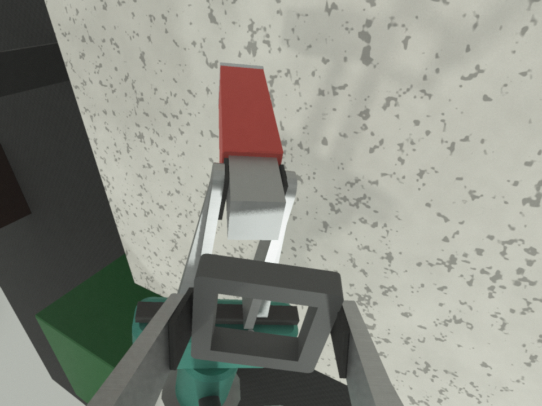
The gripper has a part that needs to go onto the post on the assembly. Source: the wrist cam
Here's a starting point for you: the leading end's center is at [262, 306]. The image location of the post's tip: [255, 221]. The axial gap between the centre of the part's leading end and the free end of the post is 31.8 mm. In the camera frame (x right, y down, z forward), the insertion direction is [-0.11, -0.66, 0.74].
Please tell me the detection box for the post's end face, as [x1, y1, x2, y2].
[227, 200, 286, 240]

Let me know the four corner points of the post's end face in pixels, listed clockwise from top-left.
[230, 200], [286, 202], [278, 240], [227, 239]

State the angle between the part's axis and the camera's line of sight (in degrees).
53 degrees

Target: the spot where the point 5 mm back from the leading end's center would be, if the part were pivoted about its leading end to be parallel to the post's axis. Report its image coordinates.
[263, 320]

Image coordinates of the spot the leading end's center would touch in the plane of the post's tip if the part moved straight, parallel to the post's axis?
[254, 233]

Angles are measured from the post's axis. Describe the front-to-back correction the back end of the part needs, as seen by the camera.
Leaning away from the camera

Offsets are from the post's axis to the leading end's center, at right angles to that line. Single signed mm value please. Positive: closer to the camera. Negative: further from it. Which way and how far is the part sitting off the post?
-6

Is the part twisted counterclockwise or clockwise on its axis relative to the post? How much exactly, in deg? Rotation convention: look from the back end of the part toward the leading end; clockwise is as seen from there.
clockwise, 1 degree

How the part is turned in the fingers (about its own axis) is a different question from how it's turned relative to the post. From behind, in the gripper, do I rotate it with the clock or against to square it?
against

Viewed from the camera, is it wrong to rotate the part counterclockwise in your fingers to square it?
No

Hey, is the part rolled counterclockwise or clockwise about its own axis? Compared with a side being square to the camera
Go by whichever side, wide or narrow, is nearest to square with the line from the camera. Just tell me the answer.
clockwise
